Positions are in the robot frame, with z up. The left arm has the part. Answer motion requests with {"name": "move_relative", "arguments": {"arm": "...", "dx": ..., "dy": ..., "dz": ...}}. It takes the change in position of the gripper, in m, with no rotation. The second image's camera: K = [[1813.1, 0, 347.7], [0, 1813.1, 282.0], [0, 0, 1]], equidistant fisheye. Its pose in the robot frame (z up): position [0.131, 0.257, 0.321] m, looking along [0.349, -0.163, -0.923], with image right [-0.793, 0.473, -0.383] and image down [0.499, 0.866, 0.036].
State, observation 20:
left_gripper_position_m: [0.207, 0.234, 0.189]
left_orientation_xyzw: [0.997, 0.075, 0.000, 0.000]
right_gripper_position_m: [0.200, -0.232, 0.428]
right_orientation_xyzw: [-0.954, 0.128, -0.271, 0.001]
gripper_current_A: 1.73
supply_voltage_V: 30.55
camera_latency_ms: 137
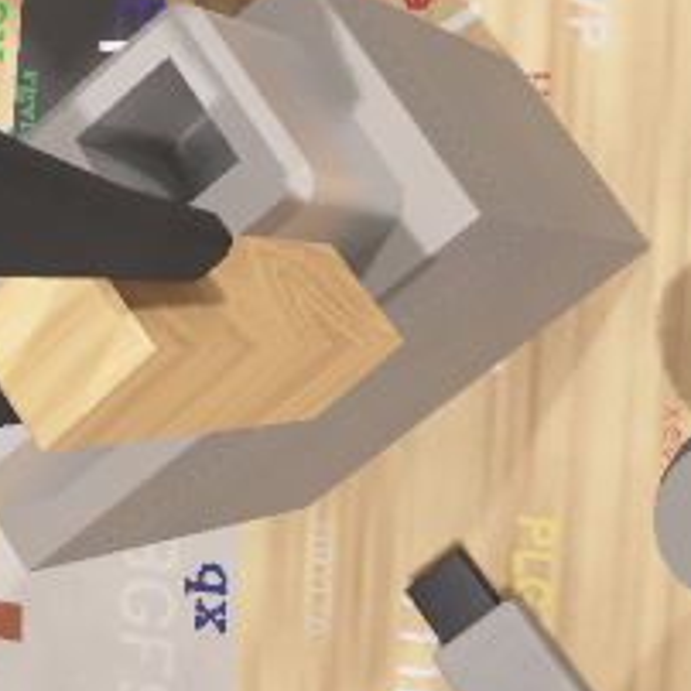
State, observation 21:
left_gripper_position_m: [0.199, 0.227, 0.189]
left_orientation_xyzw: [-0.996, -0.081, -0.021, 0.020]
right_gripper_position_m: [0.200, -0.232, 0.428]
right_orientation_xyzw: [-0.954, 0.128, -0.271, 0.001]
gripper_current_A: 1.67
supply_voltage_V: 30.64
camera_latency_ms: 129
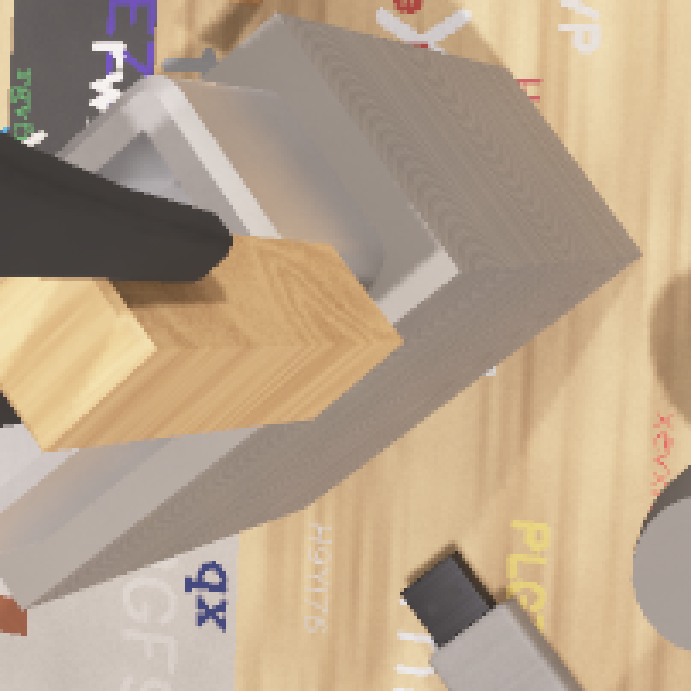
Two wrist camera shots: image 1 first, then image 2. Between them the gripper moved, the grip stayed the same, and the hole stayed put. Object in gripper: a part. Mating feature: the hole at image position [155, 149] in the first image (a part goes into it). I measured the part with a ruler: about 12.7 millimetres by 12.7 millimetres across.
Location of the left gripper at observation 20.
[0.207, 0.234, 0.189]
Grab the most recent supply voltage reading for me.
30.64 V
